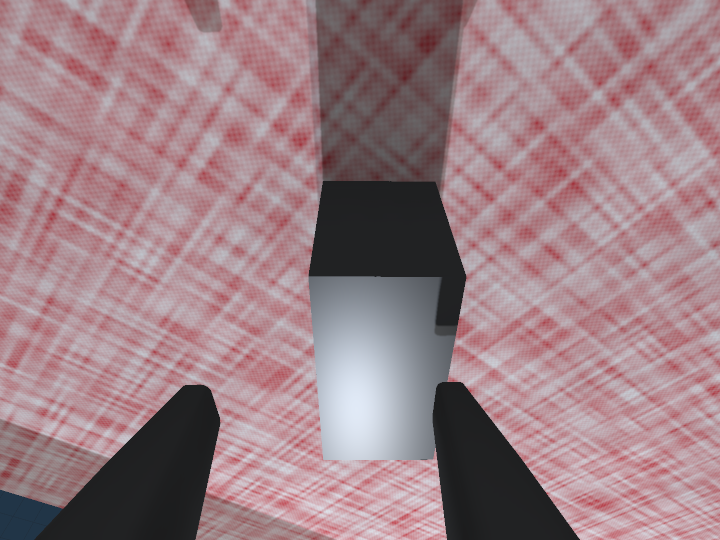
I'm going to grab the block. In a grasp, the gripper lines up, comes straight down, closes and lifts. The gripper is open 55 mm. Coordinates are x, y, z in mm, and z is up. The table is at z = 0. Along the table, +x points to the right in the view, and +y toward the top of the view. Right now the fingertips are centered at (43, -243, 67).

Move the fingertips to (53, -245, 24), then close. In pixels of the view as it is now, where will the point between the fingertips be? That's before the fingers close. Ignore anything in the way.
(363, 300)

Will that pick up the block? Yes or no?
Yes

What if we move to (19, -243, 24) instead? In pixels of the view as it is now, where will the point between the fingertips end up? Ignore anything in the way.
(258, 294)

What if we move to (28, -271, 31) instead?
(292, 368)

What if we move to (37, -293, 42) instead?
(318, 434)

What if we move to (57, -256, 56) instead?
(376, 400)
